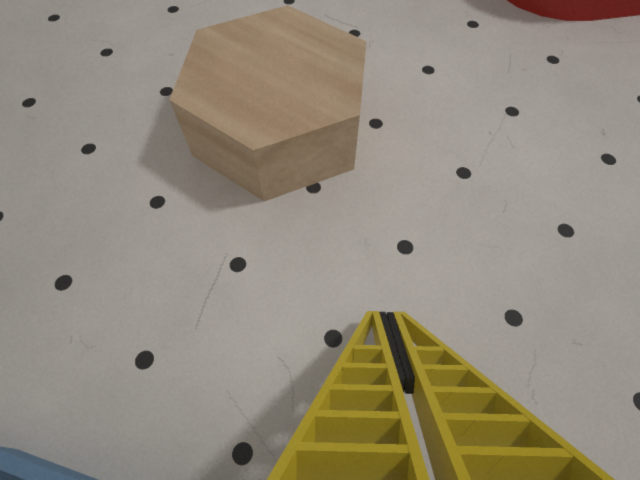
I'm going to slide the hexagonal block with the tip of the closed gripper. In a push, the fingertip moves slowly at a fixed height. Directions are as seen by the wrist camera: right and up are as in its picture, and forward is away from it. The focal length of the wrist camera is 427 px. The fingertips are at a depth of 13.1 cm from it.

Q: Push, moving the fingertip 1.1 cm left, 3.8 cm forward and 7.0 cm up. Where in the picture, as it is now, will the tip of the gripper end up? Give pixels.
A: (343, 124)

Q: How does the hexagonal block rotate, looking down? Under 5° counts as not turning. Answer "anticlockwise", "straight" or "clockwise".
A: anticlockwise

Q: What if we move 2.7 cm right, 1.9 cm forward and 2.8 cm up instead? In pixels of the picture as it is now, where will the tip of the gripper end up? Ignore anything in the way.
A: (452, 227)

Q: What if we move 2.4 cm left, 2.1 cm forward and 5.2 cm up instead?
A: (308, 162)
